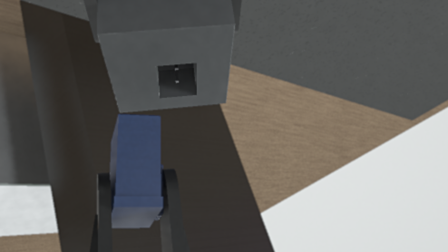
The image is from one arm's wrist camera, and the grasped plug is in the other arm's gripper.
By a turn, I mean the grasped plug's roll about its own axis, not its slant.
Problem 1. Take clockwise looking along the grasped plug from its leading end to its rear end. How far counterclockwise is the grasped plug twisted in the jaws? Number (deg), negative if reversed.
3
